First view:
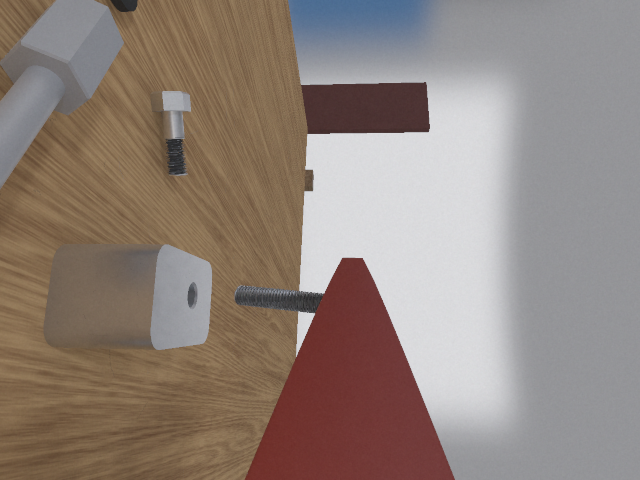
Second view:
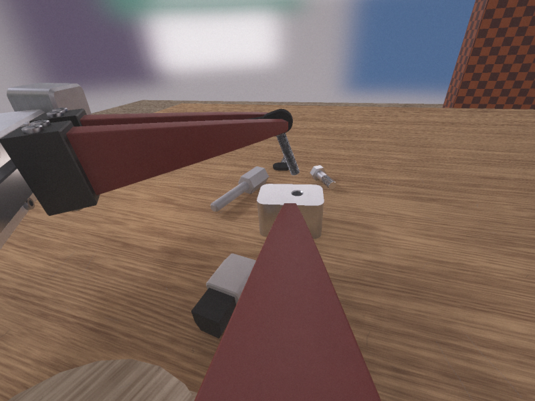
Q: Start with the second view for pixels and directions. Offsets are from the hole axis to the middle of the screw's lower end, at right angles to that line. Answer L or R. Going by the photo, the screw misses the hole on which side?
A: L
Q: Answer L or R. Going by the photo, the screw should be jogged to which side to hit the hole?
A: R
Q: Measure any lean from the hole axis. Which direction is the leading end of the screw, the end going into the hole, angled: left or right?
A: right
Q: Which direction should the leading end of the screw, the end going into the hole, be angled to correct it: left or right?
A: left
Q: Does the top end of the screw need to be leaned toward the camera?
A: No
